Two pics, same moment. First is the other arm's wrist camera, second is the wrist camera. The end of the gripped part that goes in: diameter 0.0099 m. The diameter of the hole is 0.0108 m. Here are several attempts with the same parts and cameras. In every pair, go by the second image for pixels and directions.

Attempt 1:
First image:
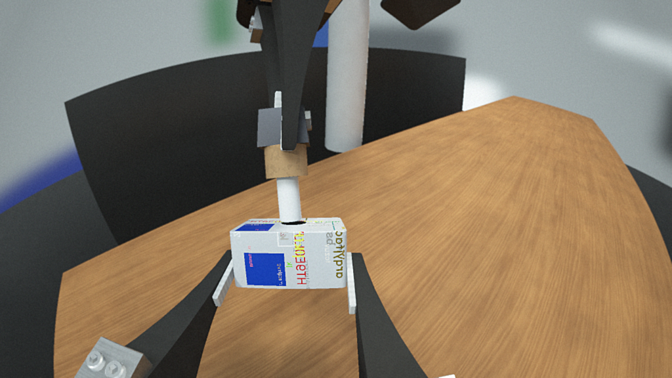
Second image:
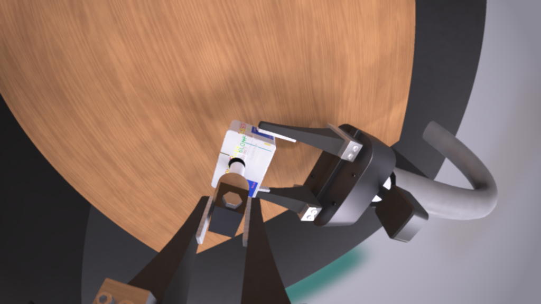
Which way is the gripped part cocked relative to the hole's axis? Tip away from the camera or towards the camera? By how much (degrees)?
3° towards
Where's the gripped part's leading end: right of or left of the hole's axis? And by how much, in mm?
0.9 mm right
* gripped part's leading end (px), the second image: (237, 167)

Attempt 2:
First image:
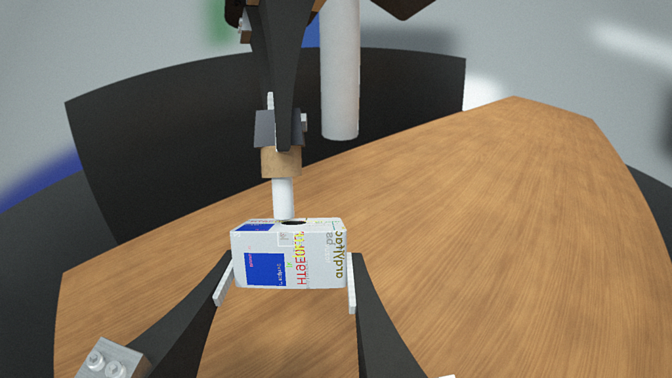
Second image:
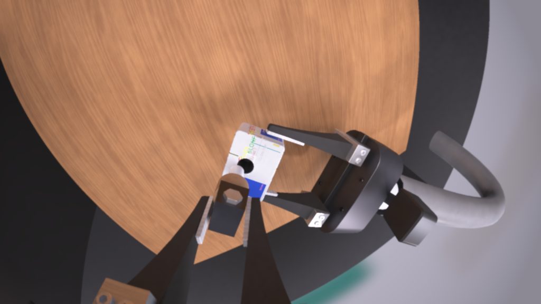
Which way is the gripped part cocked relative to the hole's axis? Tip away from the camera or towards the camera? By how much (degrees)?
1° towards
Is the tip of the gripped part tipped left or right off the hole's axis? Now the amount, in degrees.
3° left
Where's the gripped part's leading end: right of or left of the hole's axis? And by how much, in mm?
4.5 mm left
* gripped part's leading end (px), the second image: (236, 171)

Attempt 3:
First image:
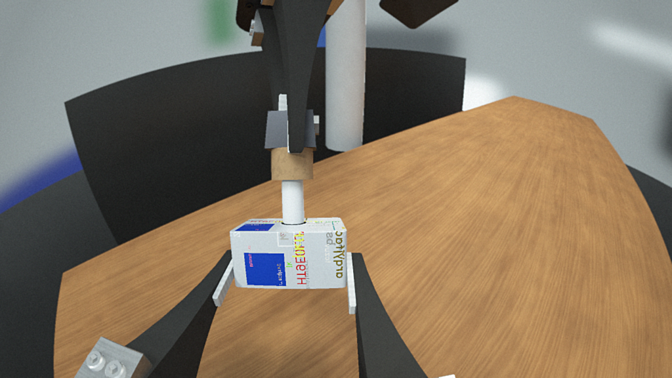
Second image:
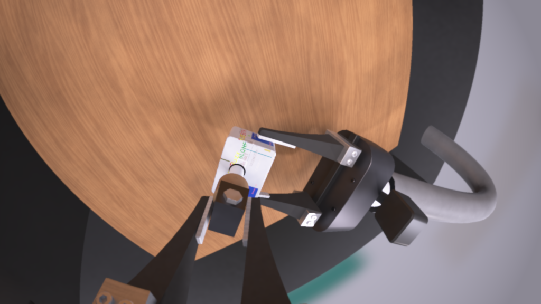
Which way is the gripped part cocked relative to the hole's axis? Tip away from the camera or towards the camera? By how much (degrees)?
0°
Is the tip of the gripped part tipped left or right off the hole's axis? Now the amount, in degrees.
0°
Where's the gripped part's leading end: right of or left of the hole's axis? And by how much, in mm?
0.1 mm left
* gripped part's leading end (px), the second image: (236, 171)

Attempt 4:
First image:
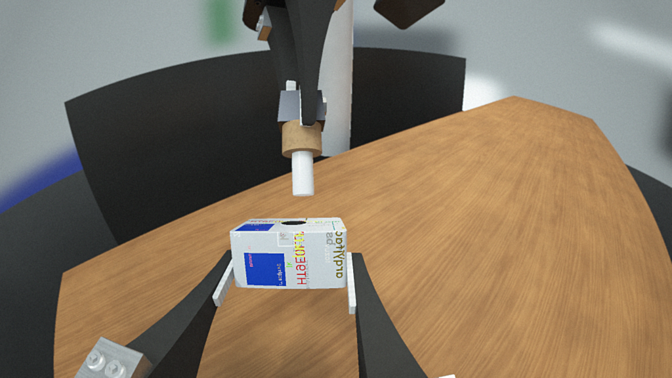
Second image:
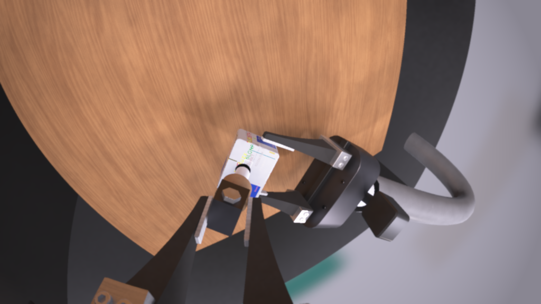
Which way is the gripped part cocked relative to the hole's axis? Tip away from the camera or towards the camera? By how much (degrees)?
2° away
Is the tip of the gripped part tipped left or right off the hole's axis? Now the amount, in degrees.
10° right
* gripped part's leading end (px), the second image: (242, 172)

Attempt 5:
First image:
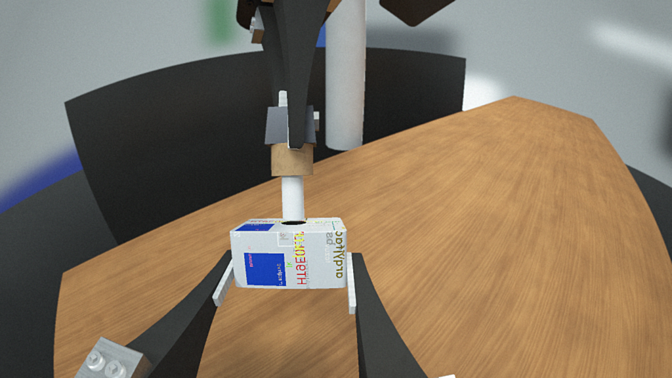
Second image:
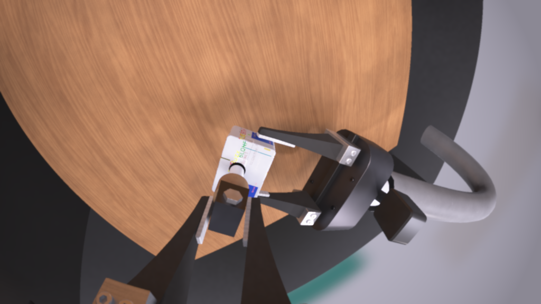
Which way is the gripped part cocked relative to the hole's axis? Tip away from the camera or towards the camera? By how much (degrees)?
0°
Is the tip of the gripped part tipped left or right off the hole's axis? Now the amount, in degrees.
0°
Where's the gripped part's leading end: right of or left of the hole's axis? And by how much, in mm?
0.0 mm
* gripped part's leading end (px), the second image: (236, 171)

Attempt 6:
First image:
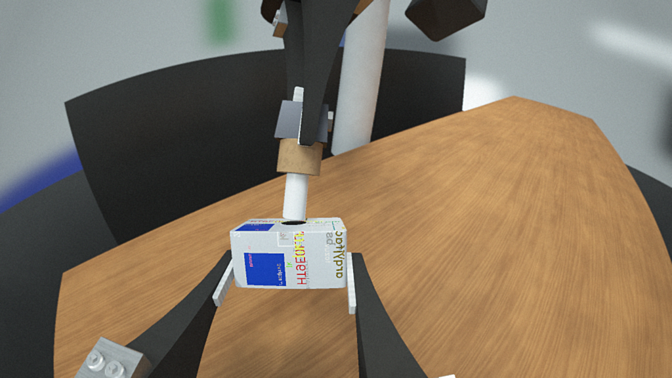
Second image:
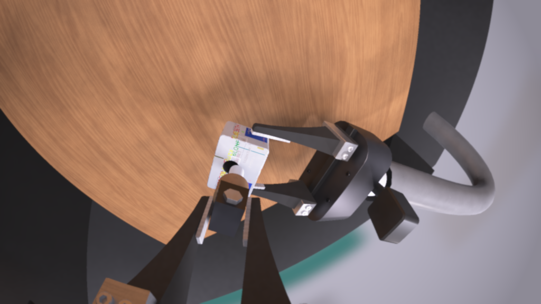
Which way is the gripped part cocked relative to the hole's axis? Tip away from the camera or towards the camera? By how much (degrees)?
7° away
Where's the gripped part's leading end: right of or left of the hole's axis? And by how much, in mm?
4.6 mm right
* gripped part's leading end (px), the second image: (236, 171)
